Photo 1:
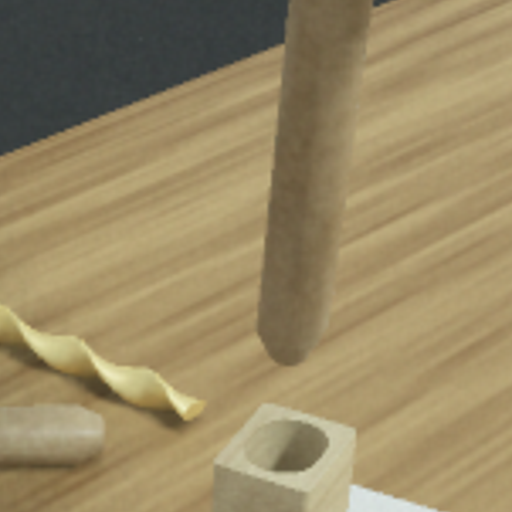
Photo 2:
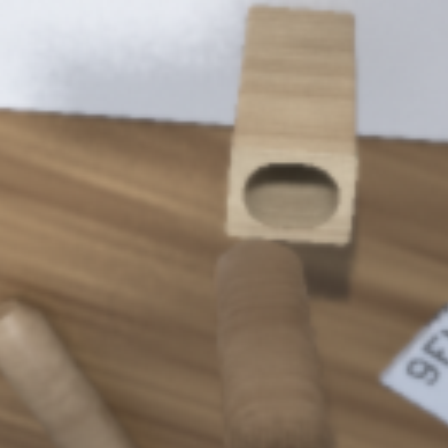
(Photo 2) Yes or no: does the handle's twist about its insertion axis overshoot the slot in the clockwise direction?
No
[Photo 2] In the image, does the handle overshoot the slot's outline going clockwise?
No.
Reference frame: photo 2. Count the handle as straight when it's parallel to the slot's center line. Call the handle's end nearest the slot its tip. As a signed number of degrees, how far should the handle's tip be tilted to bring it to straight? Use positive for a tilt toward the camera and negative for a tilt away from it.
+4.2°
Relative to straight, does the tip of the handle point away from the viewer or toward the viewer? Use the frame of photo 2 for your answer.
away
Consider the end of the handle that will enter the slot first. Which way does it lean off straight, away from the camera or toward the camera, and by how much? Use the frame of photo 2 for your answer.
Away from the camera, 4.2°
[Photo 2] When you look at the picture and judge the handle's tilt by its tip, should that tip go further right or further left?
The tip should go further right.
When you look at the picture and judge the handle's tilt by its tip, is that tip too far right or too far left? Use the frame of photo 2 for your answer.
The tip is too far left.
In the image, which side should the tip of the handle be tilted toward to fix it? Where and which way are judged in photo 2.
Right
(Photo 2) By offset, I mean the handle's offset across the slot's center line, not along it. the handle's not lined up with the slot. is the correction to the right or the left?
to the right
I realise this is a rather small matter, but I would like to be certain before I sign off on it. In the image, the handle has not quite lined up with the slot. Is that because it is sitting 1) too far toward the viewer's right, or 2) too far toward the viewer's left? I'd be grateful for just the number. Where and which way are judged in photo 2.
2
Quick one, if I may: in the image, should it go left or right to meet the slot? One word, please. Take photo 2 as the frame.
right
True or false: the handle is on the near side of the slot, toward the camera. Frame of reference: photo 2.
False
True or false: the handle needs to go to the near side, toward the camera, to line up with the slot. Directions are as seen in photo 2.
True
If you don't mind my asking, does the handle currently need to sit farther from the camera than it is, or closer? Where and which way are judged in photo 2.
closer
